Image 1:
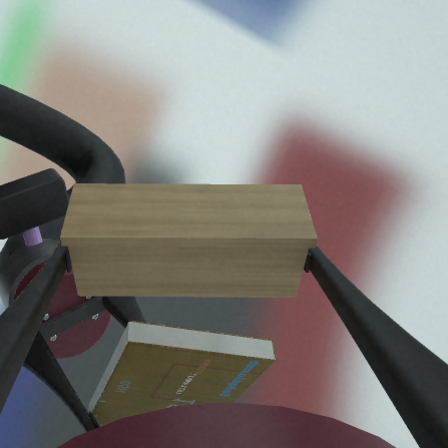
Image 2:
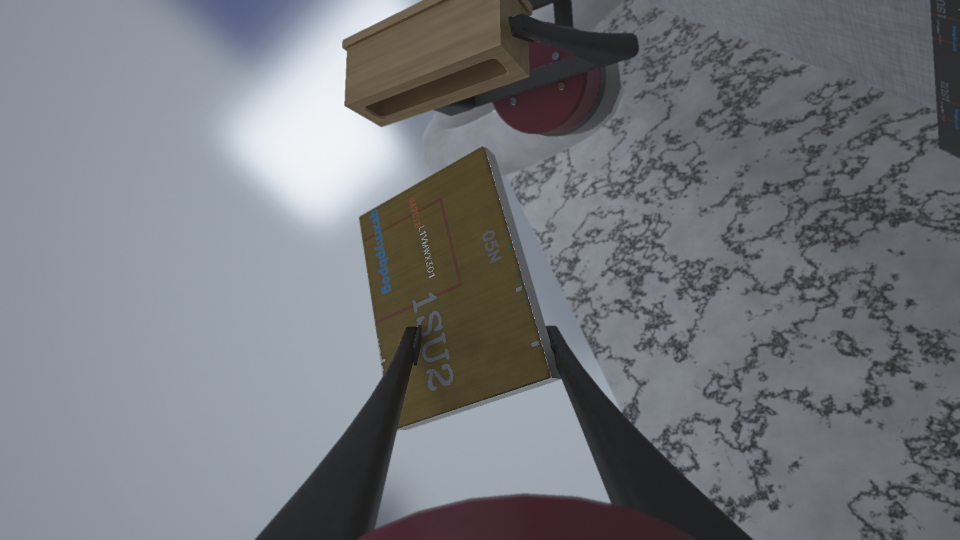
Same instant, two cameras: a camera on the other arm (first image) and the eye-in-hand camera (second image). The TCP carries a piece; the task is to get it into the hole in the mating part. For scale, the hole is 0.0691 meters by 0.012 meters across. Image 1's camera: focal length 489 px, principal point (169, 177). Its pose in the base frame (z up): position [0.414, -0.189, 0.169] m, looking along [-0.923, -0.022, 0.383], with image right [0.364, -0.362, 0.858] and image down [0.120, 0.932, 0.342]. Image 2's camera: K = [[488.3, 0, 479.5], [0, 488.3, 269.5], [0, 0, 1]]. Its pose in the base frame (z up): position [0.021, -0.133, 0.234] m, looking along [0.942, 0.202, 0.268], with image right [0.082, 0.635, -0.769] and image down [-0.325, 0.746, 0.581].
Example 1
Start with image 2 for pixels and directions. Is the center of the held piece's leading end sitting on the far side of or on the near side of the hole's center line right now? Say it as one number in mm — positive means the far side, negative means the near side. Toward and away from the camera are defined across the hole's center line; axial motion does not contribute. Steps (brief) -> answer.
Image 2: leading end at (423, 187), hole at (432, 92)
Image 1: leading end at (204, 341), hole at (186, 271)
Let g be the gap along the axis, d the offset away from image 2's camera, and s the offset to the right in image 2
s ≈ -3.1 mm
In image 2 it looks 39.3 mm out along the axis: 0.86 g + 0.51 d = 39.3
In image 1 it looks 8.6 mm across the axis (right is positive): 0.64 d - 0.77 s = 8.6
Solving: g = 39.9 mm, d = 9.7 mm
Final answer: +9.7
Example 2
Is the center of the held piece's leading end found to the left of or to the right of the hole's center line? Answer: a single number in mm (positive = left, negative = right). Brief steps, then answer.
Leading end at (423, 187), hole at (432, 92)
Gap along the axis ≈ 40.0 mm
Pushed straight in, it lands at (424, 103)
Its miss has a component of 7.1 px left
Scale that way ≈ 2.28 px/mm
Offset = 7.1 / 2.28 = 3.1 mm
Final answer: +3.1
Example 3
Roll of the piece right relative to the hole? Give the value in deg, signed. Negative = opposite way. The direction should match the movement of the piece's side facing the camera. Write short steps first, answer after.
Across its leading end, its midline runs from (365, 220) to (489, 150)
Matched to the hole, that would run from (368, 221) to (487, 149)
So it's rolled about 3° right
Final answer: +3
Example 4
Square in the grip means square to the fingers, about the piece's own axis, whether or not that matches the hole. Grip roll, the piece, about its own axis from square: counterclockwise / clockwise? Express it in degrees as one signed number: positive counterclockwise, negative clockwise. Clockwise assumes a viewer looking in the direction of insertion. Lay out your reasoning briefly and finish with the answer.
Across its leading end, its midline runs from (365, 220) to (489, 150)
Square in the fingers, that would run from (345, 201) to (498, 174)
So it's rolled about 32° counterclockwise
Final answer: +32
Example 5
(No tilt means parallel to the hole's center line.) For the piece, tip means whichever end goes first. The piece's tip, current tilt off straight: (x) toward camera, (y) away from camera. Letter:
y
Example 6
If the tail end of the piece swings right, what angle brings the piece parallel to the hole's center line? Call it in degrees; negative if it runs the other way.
-11
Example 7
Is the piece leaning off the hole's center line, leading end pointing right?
no
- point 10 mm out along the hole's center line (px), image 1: (185, 287)
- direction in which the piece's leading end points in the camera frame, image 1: [0.29, -0.69, -0.67]
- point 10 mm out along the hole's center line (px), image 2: (431, 113)
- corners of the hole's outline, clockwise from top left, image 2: (363, 108), (494, 58), (509, 74), (381, 119)
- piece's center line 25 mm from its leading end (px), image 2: (434, 237)
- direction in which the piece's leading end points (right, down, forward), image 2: [-0.23, -0.89, 0.39]
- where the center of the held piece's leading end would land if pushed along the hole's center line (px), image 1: (208, 283)
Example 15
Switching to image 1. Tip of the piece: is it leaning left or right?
Right.
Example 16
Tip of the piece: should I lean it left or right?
Left.
